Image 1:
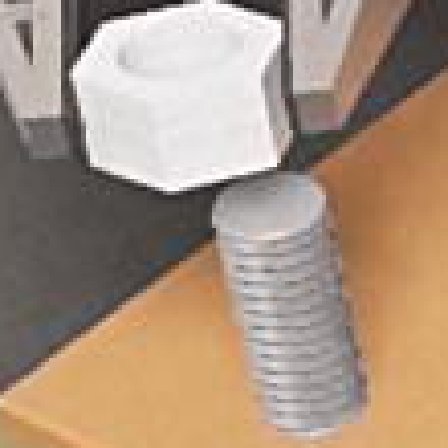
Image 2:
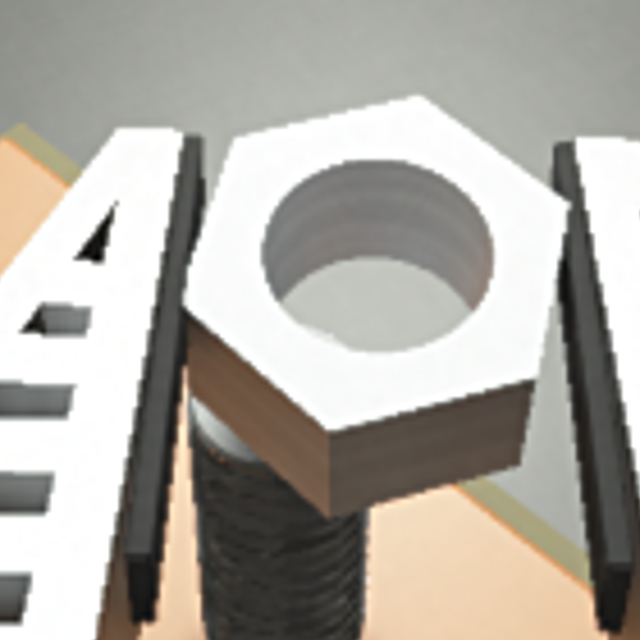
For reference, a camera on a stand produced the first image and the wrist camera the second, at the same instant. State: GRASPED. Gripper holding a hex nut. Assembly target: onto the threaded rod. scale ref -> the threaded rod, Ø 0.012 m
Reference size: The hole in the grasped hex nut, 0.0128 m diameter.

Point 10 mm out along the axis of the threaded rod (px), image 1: (249,123)
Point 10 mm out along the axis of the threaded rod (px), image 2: (277,285)

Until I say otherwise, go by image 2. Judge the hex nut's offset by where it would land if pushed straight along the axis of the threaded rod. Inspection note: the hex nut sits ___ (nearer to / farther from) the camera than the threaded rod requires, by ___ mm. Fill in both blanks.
Nearer to, 2.2 mm

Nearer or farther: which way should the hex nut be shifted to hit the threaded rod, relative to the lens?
Farther
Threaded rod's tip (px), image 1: (268,203)
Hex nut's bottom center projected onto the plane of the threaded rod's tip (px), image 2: (371,421)
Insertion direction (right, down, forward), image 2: [-0.01, 0.75, 0.66]
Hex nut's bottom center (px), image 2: (373,349)
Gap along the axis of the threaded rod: 7.0 mm
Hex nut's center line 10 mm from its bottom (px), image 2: (378,253)
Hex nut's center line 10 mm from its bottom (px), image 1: (180,52)
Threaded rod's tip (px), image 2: (279,391)
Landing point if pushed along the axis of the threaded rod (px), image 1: (212,196)
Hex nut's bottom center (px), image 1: (199,141)

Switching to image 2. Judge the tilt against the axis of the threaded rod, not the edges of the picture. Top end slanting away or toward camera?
toward

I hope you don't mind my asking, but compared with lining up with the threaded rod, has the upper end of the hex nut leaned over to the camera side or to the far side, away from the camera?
Camera side
